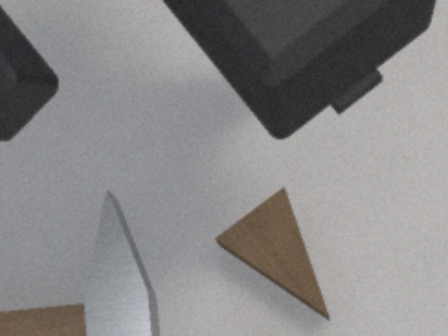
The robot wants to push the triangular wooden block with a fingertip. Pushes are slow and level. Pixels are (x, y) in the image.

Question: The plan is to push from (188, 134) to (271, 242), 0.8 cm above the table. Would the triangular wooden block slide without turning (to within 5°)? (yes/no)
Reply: yes

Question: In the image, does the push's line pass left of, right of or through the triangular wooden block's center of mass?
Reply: Through it

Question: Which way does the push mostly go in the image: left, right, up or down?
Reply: down
